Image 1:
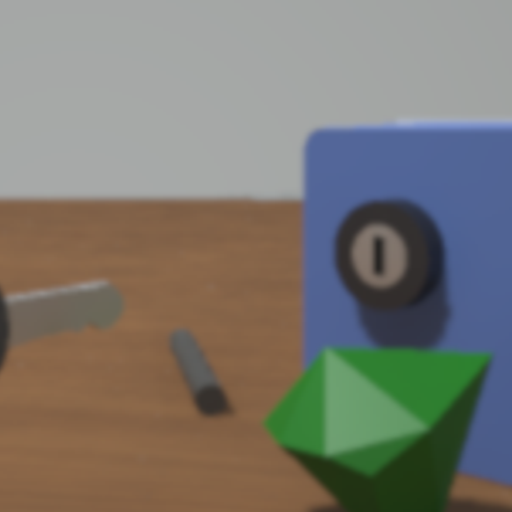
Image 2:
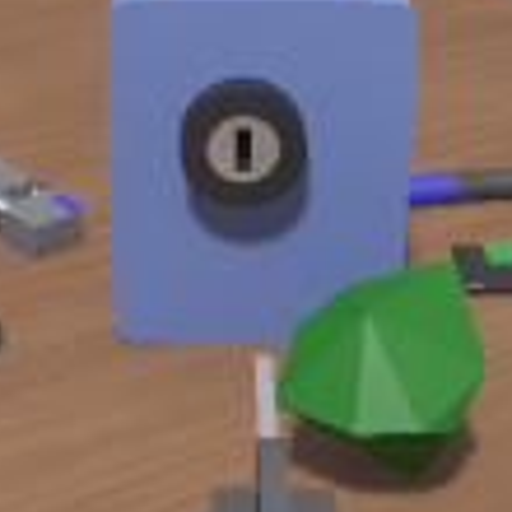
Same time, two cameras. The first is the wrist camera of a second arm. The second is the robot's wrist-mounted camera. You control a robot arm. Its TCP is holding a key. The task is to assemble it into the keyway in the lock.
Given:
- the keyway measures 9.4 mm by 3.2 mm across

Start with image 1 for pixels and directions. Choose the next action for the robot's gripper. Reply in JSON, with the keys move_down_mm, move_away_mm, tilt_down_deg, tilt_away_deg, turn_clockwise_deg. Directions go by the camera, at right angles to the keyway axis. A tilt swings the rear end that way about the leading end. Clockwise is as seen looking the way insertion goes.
{"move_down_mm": 0.1, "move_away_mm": 0.3, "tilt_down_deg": 0, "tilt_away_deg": 0, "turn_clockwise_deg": 0}
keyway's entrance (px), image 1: (379, 256)
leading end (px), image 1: (119, 303)
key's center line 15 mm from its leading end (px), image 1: (57, 314)
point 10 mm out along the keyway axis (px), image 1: (353, 260)
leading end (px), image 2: (261, 370)
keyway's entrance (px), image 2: (243, 149)
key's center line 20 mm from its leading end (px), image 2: (266, 446)
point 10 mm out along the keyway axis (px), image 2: (245, 170)
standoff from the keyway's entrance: 83.8 mm
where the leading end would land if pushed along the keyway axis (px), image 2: (245, 149)
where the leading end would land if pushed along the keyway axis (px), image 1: (380, 255)
